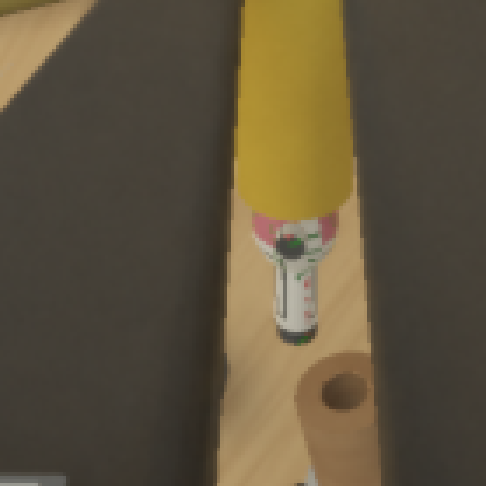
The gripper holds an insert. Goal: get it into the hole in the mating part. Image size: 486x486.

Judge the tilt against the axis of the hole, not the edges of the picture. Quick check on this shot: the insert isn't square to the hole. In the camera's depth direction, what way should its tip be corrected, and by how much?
Toward the camera, 2.2°
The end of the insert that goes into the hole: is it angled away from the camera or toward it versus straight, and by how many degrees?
Away from the camera, 2.2°
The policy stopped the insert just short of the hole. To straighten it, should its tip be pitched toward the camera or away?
Its tip should be pitched toward the camera.
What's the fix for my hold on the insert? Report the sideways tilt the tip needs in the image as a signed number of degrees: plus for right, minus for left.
11.2°
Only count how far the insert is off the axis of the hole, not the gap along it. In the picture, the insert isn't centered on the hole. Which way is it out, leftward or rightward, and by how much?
Leftward, 3.8 mm
